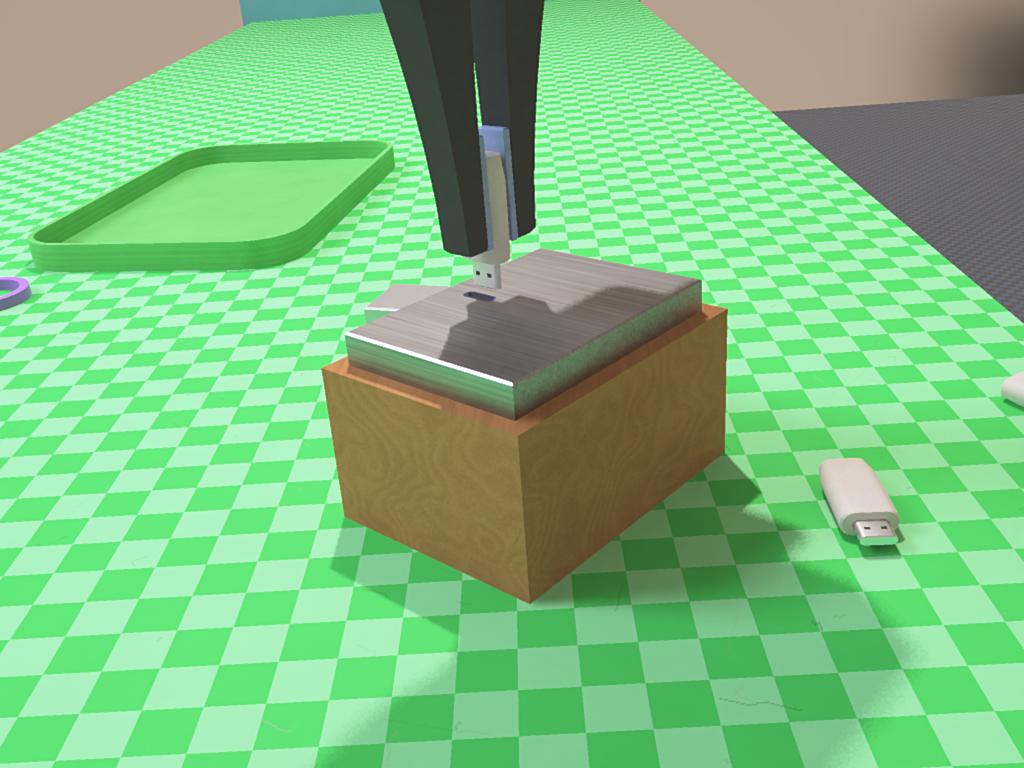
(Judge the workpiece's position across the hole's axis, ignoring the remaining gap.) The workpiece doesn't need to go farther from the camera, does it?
Yes, it does.
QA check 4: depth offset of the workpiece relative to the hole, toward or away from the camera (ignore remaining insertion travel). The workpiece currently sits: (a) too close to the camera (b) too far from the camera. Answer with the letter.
a
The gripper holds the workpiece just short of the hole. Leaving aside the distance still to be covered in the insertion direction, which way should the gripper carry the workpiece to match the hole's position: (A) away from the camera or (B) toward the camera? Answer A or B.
A
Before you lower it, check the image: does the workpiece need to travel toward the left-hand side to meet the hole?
Yes
